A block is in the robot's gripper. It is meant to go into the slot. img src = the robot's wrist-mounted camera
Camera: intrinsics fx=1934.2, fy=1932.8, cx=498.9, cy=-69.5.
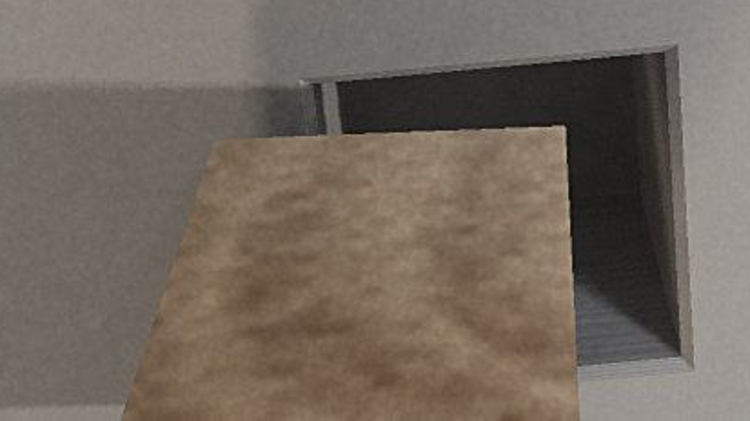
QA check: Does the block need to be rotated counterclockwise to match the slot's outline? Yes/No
Yes
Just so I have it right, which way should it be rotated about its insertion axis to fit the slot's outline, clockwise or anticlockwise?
Anticlockwise
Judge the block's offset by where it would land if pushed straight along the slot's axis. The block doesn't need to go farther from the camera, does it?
No, it doesn't.
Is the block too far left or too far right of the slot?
left
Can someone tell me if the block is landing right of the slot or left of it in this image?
It's landing left of it.
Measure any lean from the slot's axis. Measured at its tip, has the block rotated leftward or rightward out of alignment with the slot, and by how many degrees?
Rightward, 3°
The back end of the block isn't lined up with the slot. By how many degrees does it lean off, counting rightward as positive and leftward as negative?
-3°
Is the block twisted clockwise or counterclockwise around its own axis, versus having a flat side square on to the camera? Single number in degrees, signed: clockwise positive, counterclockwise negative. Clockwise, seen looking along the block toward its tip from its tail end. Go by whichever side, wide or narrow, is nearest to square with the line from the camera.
-9
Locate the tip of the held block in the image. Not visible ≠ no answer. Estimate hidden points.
[401, 283]
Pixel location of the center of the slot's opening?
[503, 230]
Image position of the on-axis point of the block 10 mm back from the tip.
[392, 360]
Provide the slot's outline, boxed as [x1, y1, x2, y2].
[312, 56, 683, 394]
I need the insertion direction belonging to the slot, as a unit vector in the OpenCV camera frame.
[-0.05, -0.33, 0.94]
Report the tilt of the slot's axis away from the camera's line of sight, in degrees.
29
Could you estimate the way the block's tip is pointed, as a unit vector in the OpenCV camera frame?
[0.01, -0.34, 0.94]
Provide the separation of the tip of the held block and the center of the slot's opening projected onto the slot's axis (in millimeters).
4.8
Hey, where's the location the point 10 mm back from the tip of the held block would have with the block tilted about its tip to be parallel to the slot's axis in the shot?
[401, 359]
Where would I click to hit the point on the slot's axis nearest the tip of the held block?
[506, 262]
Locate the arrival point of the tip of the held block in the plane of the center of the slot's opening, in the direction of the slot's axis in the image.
[401, 250]
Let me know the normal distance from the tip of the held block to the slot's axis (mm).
7.7
